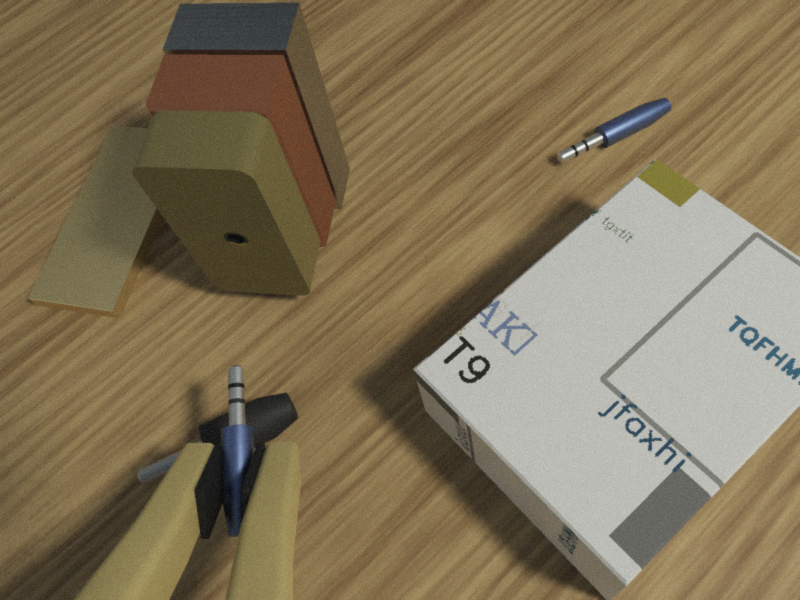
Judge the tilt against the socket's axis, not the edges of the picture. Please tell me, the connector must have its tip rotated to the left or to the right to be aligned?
To the right.
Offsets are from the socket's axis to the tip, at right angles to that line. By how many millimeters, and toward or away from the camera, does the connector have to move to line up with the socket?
2.2 mm toward the camera.
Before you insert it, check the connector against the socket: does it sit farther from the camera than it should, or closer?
Farther
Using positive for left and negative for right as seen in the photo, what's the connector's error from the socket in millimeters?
-7.3 mm
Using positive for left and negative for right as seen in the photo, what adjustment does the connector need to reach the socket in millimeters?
+7.3 mm
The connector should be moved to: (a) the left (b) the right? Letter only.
a
